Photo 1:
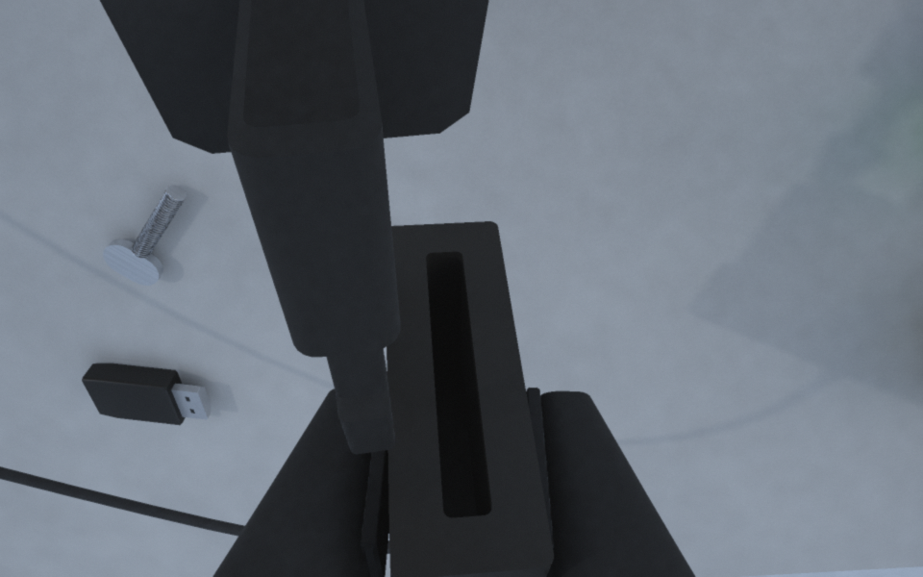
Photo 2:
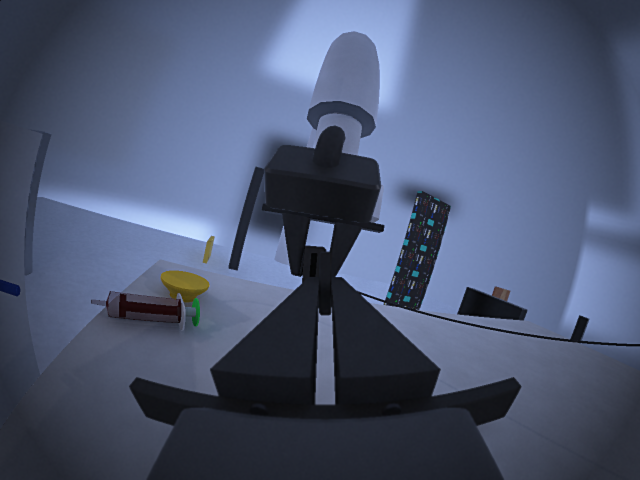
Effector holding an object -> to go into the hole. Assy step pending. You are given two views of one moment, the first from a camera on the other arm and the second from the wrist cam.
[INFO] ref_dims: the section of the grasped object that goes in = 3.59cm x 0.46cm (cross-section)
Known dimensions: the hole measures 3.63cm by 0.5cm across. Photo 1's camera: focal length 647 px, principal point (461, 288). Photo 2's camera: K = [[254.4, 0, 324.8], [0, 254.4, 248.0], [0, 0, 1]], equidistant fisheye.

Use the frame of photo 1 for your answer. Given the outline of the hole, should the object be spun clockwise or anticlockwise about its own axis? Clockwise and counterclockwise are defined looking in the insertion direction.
Clockwise

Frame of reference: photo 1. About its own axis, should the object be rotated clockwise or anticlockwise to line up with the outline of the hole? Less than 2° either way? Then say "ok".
Clockwise

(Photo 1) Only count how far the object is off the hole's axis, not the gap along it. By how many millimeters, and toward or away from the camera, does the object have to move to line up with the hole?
4 mm toward the camera.

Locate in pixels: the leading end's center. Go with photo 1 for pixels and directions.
(362, 323)

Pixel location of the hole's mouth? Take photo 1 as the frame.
(454, 364)

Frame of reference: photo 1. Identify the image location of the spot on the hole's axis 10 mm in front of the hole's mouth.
(455, 314)

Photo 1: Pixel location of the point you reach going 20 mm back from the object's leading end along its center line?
(340, 195)

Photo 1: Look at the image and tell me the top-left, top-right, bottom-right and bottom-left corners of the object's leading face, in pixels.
(335, 226), (370, 223), (396, 448), (350, 455)

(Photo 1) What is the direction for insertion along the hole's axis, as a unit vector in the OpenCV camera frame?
[-0.02, 0.63, 0.78]

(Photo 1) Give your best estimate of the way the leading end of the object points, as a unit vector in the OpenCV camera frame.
[-0.02, 0.63, 0.78]

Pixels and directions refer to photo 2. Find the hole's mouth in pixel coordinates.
(312, 275)

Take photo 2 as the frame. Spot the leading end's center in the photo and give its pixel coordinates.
(325, 281)

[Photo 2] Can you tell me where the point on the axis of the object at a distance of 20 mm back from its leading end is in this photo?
(325, 282)

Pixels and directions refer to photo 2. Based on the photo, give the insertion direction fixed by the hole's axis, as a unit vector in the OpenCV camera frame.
[0.00, 0.09, 1.00]

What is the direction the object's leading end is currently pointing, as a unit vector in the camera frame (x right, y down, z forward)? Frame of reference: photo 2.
[0.00, 0.09, 1.00]

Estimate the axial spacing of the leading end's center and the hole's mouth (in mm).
5 mm

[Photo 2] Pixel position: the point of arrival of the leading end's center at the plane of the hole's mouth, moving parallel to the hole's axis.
(325, 281)

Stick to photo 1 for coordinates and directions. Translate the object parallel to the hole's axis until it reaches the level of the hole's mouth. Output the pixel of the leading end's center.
(365, 345)
